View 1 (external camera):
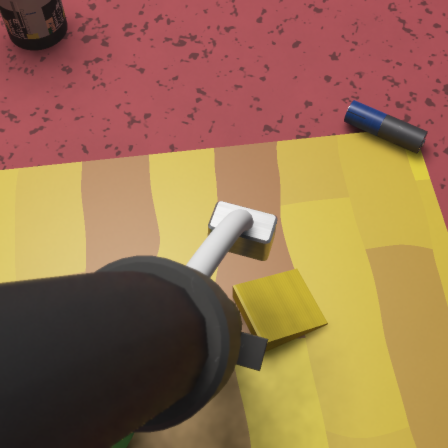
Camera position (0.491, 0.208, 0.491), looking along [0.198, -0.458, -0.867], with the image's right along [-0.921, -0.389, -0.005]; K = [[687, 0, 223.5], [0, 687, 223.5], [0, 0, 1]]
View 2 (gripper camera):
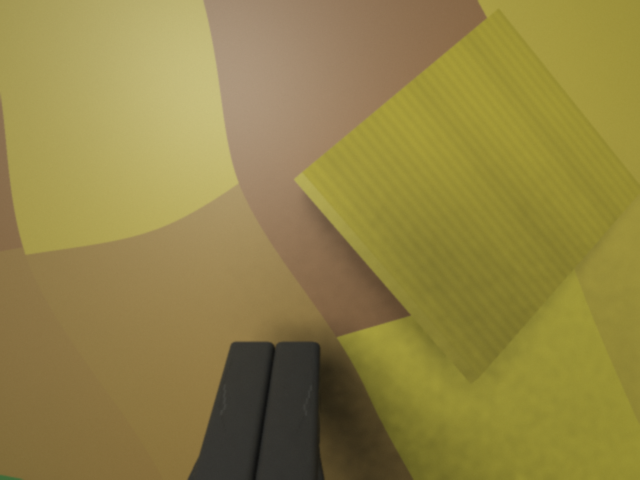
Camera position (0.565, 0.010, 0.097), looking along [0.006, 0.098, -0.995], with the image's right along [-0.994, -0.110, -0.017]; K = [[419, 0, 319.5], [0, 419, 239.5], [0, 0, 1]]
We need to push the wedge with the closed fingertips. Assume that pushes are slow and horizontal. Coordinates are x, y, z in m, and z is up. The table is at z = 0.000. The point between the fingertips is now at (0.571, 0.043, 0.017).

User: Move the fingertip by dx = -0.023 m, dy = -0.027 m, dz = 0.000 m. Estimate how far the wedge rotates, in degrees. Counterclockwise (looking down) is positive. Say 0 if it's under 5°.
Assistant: 0
